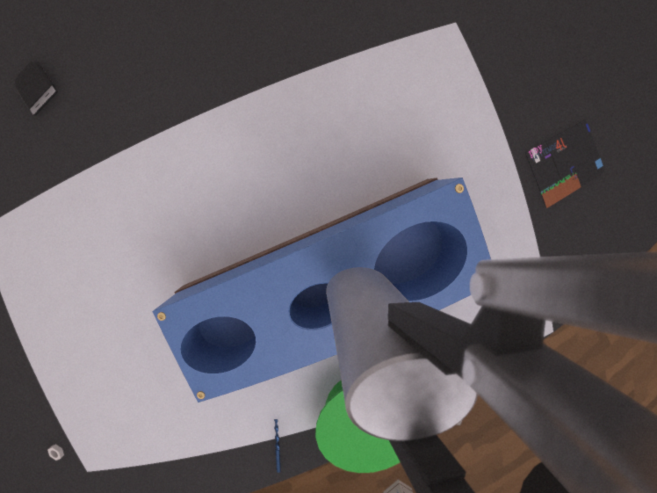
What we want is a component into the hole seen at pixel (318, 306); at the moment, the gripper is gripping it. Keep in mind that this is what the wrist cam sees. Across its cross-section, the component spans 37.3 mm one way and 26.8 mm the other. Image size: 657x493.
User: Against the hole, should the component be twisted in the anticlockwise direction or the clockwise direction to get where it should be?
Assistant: anticlockwise

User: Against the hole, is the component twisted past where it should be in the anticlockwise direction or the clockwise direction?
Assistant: clockwise
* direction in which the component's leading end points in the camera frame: [0.16, -0.10, 0.98]
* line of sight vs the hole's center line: 16 degrees
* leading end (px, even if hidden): [358, 290]

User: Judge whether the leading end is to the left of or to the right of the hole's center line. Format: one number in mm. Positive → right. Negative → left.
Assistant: 21.5

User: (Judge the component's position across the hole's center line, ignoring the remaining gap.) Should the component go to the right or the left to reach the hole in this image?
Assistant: The left
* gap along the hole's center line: 25.4 mm

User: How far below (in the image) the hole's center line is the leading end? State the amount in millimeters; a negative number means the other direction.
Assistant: -17.2
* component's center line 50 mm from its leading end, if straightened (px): [372, 315]
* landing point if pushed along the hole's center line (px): [353, 280]
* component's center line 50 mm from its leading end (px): [371, 314]
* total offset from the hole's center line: 27.5 mm
